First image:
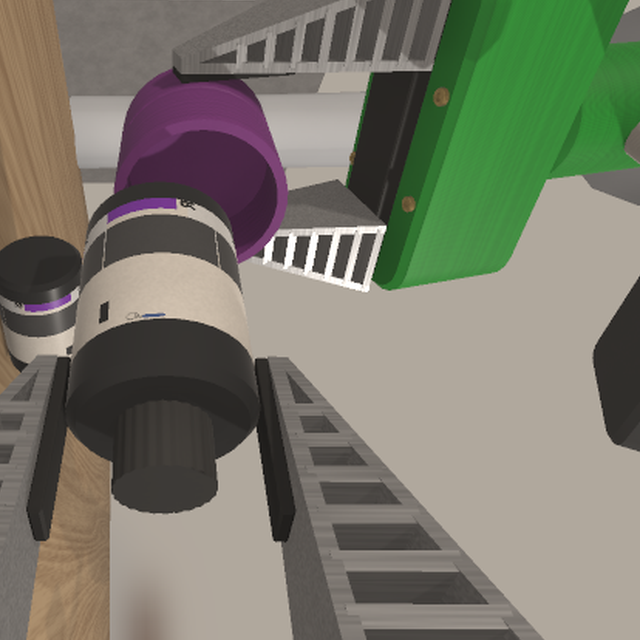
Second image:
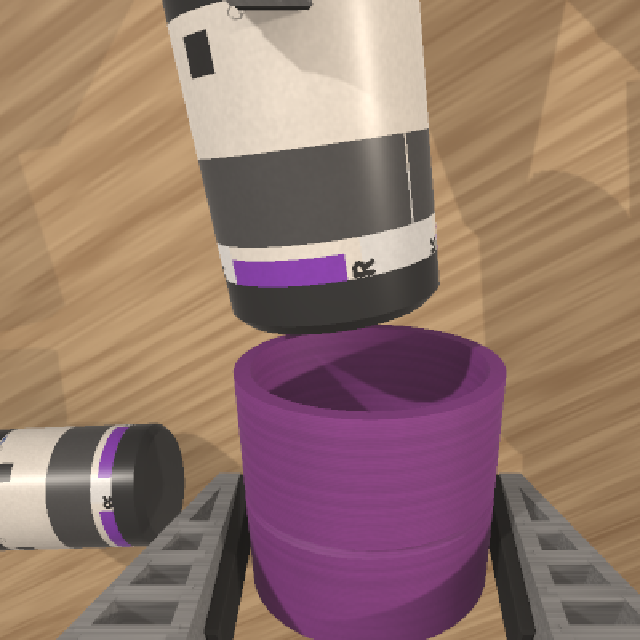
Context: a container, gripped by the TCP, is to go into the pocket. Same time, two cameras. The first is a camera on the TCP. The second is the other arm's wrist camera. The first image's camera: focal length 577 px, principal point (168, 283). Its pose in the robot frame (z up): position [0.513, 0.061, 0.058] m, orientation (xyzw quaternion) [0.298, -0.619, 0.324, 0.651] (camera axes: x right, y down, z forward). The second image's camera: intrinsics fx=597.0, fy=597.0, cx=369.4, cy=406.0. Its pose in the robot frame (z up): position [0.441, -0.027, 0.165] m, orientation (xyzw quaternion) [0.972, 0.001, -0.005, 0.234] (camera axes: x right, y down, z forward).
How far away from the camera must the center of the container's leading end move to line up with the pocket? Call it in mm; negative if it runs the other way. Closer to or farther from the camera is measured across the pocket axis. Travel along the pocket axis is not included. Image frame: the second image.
-10.4
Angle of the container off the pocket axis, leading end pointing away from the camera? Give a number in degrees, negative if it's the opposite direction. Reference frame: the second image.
1
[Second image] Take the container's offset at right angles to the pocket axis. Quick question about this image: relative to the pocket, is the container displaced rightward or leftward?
It's displaced leftward.
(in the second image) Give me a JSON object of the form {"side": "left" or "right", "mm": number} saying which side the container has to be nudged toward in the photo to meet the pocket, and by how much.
{"side": "right", "mm": 5.3}
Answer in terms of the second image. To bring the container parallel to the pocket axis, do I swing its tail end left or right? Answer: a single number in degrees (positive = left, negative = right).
-7
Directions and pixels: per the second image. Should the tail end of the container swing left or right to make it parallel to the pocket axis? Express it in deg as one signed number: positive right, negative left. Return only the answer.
7
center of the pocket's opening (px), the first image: (200, 203)
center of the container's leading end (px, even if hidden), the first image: (159, 237)
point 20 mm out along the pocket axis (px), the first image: (204, 248)
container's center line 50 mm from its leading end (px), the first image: (163, 410)
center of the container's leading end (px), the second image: (337, 303)
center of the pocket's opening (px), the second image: (369, 362)
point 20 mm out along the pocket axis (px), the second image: (369, 237)
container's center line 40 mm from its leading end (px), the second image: (298, 38)
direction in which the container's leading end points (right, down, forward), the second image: [0.12, 0.90, 0.43]
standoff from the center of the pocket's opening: 7.2 mm
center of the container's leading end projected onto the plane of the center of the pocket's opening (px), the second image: (338, 343)
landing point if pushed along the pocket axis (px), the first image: (159, 221)
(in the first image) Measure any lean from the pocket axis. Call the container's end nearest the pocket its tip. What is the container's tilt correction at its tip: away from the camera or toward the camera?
The tip needs 7° away from the camera.
